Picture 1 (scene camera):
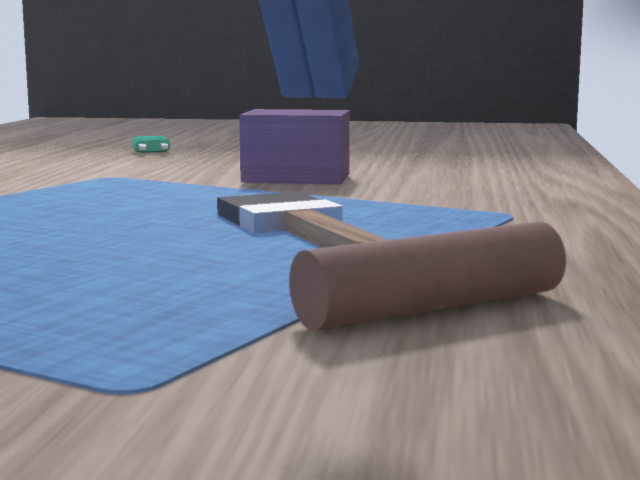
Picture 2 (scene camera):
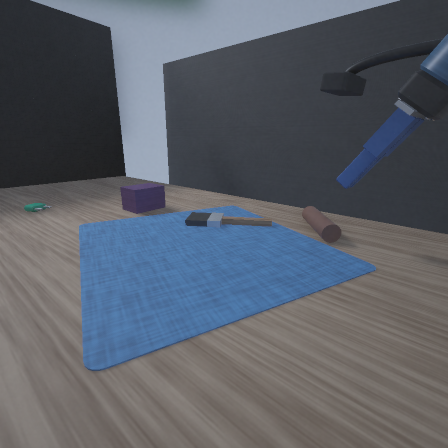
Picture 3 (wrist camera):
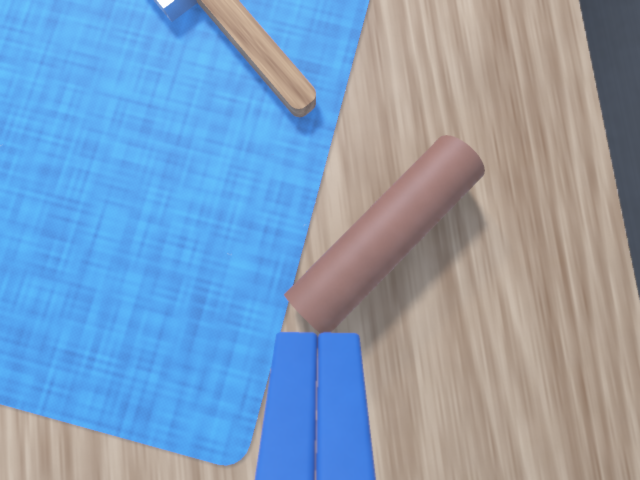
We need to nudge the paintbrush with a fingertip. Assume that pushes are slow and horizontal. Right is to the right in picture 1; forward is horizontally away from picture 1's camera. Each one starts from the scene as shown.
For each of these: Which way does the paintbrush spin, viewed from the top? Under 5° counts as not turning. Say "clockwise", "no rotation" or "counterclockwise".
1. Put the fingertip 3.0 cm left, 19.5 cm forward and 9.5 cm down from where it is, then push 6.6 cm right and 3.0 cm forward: counterclockwise
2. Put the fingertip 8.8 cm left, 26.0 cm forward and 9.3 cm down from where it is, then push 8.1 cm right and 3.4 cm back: clockwise
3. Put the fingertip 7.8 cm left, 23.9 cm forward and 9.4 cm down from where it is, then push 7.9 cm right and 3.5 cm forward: clockwise
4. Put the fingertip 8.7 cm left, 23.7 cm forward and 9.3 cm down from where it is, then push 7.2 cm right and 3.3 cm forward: clockwise
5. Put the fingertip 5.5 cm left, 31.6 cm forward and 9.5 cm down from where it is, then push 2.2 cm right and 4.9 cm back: no rotation
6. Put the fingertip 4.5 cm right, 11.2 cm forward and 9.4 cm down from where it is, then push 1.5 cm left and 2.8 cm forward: no rotation
